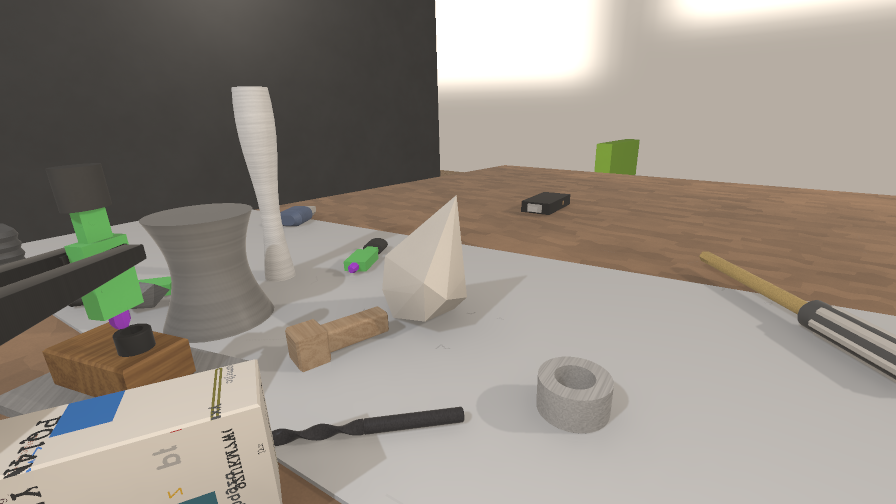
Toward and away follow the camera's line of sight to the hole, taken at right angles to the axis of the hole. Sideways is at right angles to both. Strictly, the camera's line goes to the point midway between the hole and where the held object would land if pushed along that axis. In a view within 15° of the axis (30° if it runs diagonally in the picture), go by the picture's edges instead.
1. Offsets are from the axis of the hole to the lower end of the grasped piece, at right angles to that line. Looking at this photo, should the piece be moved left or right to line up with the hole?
It should be moved right.
